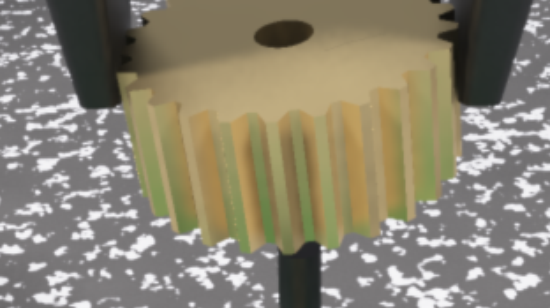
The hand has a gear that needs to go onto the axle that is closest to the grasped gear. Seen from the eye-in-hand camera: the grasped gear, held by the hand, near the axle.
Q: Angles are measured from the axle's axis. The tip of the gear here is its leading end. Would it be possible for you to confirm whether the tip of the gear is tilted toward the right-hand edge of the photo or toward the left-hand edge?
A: It is tilted toward the right-hand edge.
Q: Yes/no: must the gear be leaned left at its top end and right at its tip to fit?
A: no
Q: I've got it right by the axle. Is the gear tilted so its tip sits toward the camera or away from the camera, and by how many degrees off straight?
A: Tip away from the camera, 5°
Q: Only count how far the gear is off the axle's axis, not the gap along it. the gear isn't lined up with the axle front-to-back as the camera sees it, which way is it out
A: forward, toward the camera
